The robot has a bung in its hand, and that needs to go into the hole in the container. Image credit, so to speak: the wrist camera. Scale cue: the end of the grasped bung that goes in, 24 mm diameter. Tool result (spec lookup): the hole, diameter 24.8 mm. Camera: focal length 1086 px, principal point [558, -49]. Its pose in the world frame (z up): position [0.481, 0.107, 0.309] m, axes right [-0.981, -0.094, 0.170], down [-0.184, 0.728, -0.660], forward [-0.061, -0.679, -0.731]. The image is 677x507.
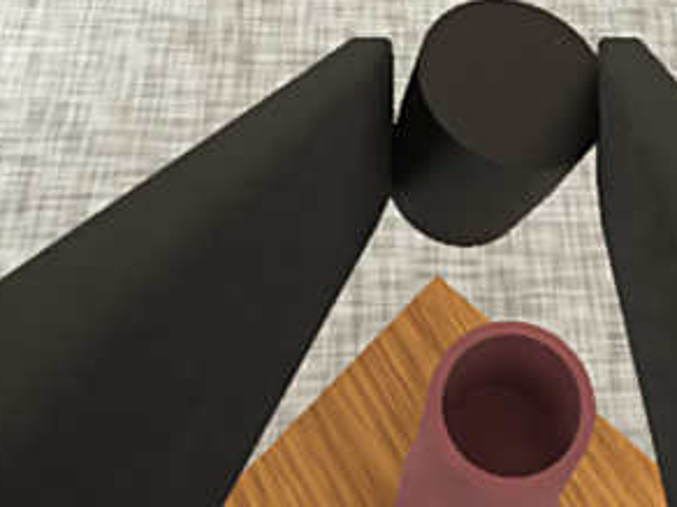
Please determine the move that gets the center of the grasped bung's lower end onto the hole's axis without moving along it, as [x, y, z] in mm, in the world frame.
[-16.9, 9.0, 0.0]
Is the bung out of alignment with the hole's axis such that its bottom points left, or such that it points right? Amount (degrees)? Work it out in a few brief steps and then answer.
Bottom at [458, 178]
20 mm back along its center line: [501, 104]
If it were straight, that would be at [474, 99]
The difference has a component of 27.7 px right
At about 7.76 px/mm, that's 27.7 / 7.76 = 3.6 mm
Its tail end leans asin(3.6 / 20) = 10° that way, so its bottom points left
Answer: 10° left
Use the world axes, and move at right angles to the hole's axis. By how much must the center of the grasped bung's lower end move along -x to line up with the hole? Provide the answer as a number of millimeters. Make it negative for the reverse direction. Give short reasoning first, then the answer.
Move right ≈ 17.9 mm, along [-0.99, 0.13, 0.00]
Move to the far side ≈ -6.7 mm, along [-0.13, -0.99, 0.00]
x: 17.9 × -0.99 + -6.7 × -0.13 = -16.8 mm
Answer: 16.8
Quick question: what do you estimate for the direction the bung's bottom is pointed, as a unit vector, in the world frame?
[0.18, 0.02, -0.98]
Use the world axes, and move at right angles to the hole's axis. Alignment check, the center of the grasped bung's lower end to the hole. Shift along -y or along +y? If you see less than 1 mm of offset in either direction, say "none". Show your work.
Move right ≈ 17.9 mm, along [-0.99, 0.13, 0.00]
Move to the far side ≈ -6.7 mm, along [-0.13, -0.99, 0.00]
y: 17.9 × 0.13 + -6.7 × -0.99 = 9.0 mm
Answer: +y
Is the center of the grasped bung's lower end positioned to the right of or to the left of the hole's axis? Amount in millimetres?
17.9 mm left
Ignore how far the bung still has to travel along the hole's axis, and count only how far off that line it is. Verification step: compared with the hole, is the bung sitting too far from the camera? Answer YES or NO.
YES
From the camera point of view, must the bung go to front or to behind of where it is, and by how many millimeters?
To front, 6.7 mm
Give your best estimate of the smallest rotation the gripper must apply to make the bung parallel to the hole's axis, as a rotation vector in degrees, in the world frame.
[-1, 11, 0]
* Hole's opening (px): [512, 403]
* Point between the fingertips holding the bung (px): [495, 115]
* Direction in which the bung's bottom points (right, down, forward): [-0.35, 0.63, 0.70]
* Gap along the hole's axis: 56.5 mm
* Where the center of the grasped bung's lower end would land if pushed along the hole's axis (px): [426, 337]
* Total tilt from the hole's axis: 11°
